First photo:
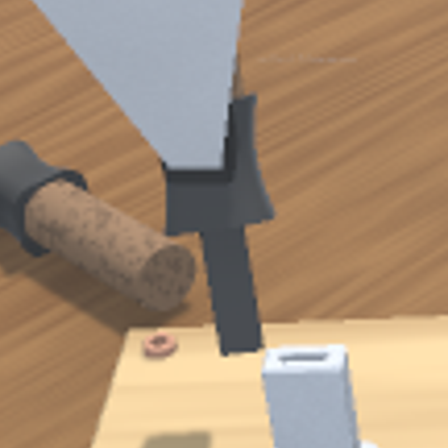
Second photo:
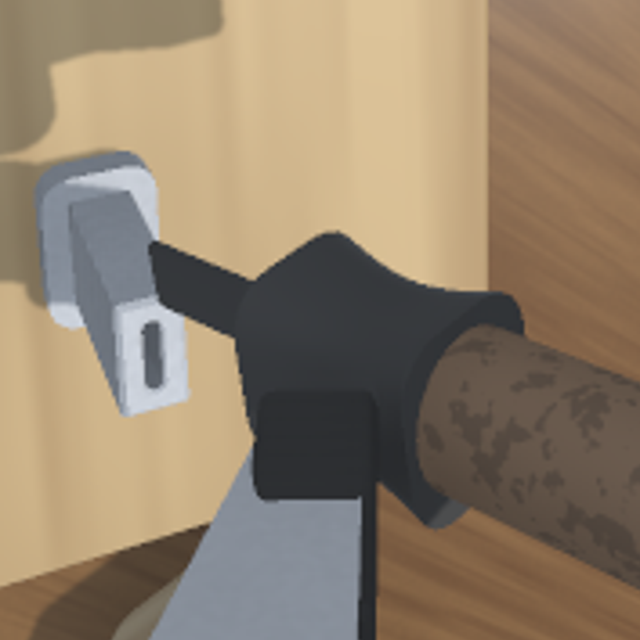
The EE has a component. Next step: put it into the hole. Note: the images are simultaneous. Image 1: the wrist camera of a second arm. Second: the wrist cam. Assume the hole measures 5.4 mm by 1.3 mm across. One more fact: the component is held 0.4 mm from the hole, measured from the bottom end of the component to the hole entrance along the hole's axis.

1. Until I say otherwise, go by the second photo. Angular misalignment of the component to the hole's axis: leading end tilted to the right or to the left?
left
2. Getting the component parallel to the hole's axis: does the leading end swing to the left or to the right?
right
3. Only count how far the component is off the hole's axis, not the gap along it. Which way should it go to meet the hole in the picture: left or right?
Left
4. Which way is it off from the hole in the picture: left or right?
Right
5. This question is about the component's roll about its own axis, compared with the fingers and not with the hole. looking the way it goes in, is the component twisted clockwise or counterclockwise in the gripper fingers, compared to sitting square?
counterclockwise
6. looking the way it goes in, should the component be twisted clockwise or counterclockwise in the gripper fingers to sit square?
clockwise
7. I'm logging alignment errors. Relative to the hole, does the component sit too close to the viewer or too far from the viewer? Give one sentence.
It sits too close to the viewer.
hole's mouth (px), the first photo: (303, 356)
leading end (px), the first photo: (242, 353)
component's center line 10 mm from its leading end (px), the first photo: (227, 263)
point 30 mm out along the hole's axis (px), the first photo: (263, 114)
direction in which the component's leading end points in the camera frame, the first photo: [0.15, 0.96, 0.22]
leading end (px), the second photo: (157, 272)
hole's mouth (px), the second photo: (153, 357)
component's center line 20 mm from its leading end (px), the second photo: (372, 366)
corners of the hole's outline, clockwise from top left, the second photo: (142, 326), (160, 321), (164, 387), (146, 392)
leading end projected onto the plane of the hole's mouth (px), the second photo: (156, 269)
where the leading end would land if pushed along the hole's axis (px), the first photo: (243, 356)
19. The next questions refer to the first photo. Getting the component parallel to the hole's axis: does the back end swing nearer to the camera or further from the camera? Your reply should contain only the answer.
nearer
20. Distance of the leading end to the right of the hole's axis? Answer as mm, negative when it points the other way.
-7
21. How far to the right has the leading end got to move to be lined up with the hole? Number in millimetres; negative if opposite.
7
